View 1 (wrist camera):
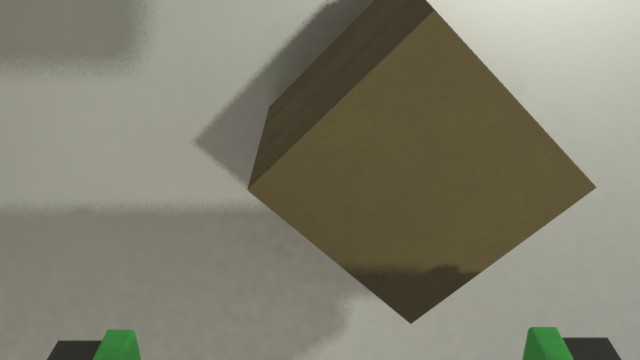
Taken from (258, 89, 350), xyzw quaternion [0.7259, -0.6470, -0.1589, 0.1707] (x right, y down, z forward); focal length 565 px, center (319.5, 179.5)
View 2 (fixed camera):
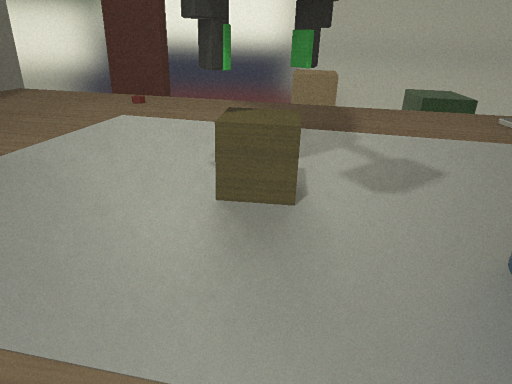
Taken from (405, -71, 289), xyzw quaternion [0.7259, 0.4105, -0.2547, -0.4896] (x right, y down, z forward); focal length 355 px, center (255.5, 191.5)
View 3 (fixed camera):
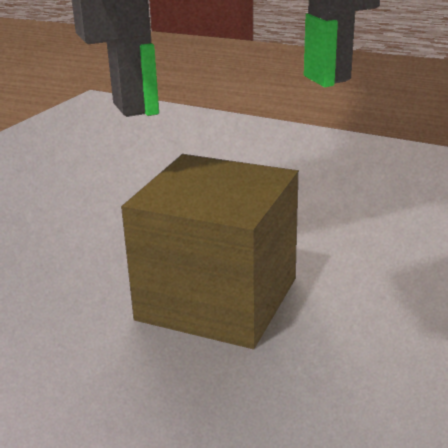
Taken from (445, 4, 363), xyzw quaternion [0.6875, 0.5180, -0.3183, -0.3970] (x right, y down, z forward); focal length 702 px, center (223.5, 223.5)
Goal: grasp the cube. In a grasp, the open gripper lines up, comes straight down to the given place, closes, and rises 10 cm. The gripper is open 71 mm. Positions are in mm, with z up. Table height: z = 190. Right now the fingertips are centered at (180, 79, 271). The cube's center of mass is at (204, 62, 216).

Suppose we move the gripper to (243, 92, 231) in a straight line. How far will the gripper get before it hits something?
About 55 mm
